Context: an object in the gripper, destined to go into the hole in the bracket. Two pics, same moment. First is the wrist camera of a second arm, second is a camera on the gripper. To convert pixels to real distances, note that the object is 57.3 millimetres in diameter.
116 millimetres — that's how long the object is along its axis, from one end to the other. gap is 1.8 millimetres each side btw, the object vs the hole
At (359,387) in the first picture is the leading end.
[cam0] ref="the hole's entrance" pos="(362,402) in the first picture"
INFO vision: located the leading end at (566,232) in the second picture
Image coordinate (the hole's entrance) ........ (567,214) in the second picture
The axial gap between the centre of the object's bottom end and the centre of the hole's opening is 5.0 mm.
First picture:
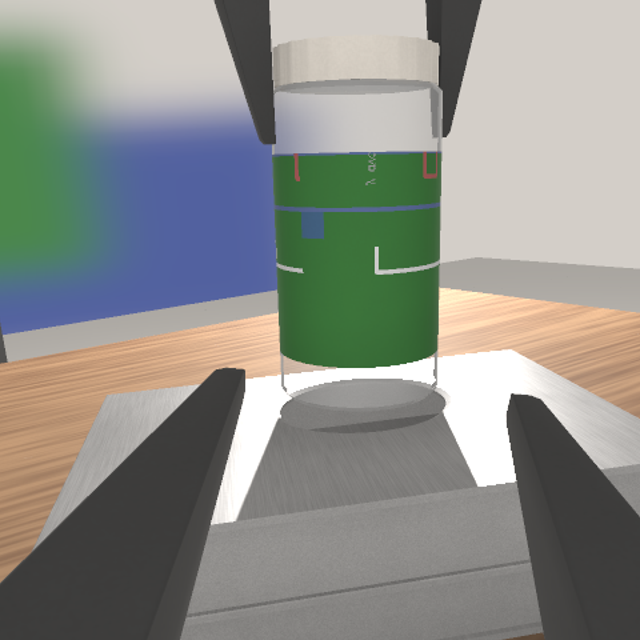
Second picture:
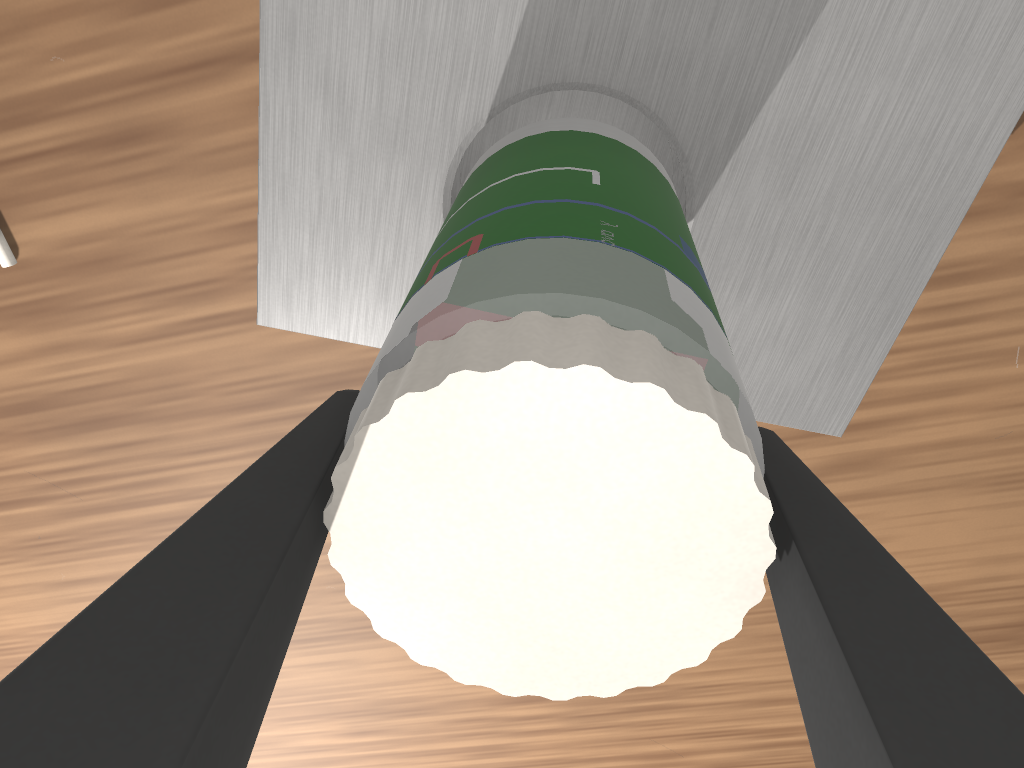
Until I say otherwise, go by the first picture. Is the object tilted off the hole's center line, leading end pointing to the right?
no
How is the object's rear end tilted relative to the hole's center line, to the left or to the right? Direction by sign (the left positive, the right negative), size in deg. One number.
-3
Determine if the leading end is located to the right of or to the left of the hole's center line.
left
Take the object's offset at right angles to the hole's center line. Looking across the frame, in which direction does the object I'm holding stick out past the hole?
To the left.
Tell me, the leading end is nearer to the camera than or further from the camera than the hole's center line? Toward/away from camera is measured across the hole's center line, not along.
further
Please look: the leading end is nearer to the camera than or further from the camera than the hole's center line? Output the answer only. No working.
further
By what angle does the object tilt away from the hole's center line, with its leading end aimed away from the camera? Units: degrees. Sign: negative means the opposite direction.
1
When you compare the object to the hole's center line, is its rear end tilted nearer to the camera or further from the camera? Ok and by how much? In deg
nearer, 1°
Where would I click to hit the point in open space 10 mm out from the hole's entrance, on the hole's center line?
(360,376)
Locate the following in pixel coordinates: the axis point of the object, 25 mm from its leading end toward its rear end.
(358,321)
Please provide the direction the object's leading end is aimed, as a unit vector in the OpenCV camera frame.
[0.02, 0.96, 0.26]
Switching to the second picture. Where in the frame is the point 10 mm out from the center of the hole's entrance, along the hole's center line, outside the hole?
(568,229)
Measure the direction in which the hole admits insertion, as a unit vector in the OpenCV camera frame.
[0.05, -0.55, 0.84]
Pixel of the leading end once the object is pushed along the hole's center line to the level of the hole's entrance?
(566,225)
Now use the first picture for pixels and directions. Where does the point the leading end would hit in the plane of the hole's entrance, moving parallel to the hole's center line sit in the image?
(359,400)
